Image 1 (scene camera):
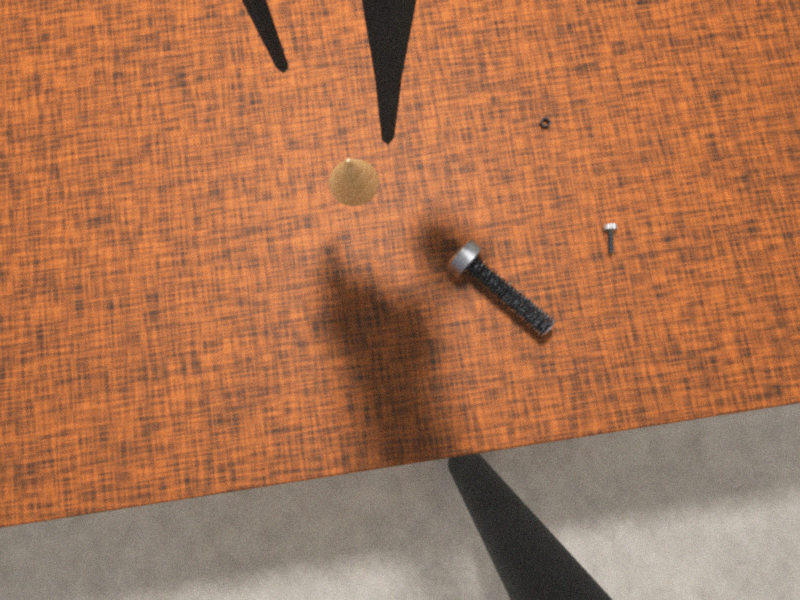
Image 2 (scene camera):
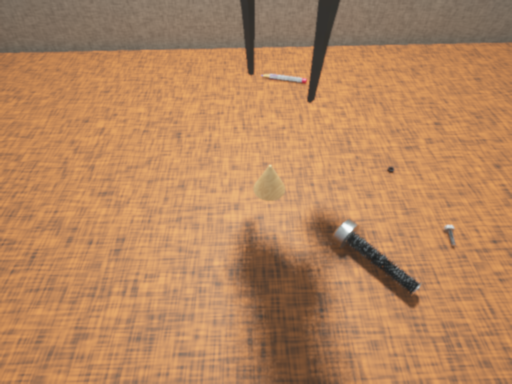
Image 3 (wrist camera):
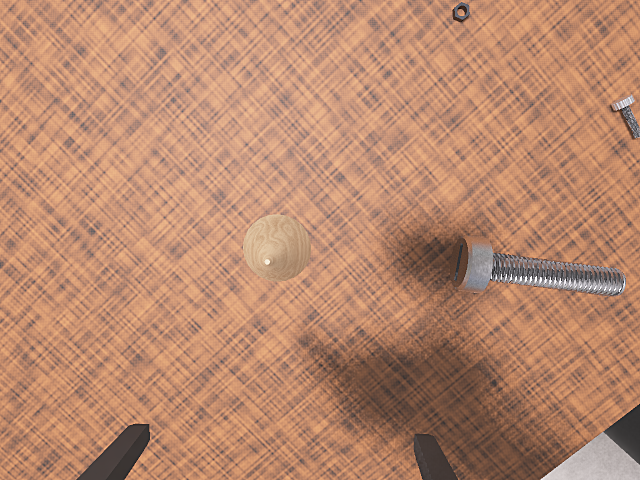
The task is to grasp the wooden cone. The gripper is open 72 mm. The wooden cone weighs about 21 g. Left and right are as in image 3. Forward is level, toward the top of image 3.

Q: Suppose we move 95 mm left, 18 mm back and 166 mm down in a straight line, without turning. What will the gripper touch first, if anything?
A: Nothing
